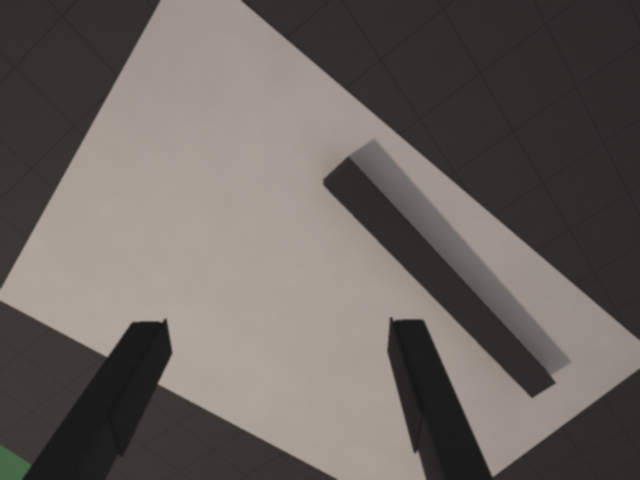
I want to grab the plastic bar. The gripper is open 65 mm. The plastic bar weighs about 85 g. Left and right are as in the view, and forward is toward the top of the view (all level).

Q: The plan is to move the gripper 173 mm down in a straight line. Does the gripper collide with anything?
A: Yes
